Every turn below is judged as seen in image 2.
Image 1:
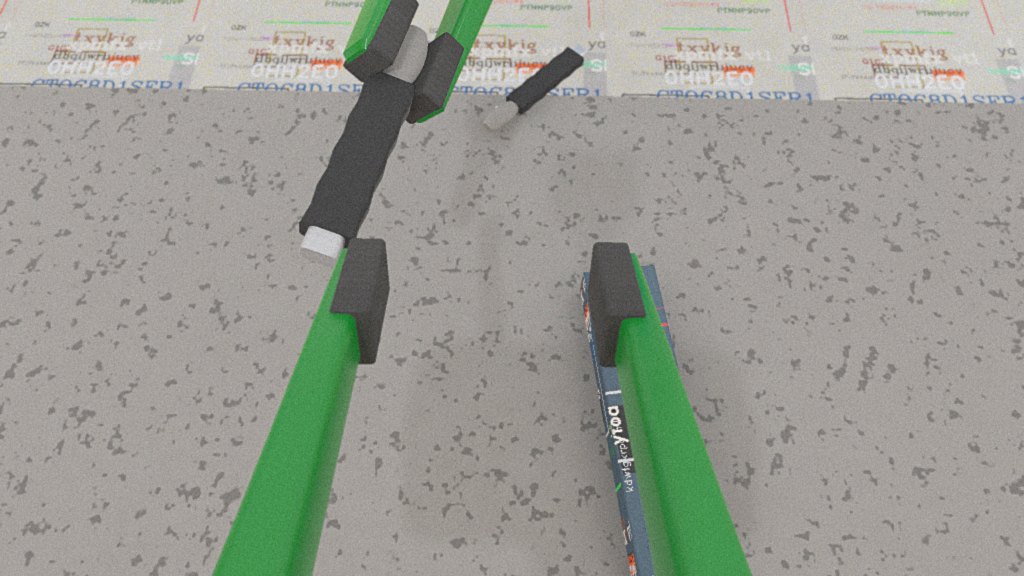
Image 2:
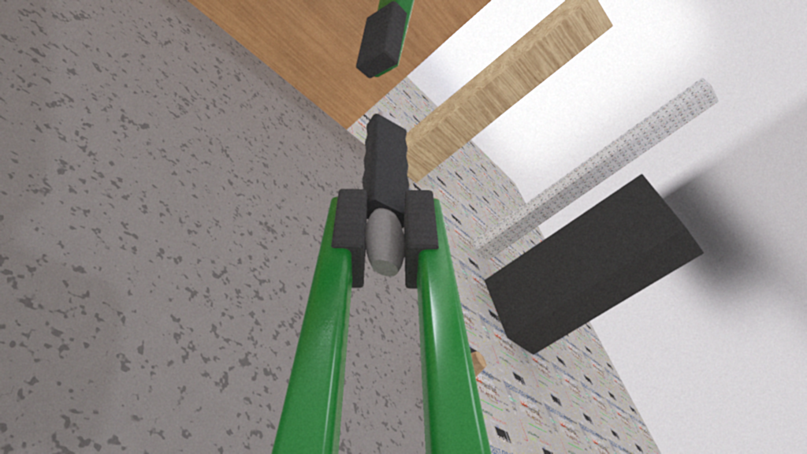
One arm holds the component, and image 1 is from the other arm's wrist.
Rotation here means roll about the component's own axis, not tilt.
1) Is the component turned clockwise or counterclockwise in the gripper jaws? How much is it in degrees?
30.8° clockwise
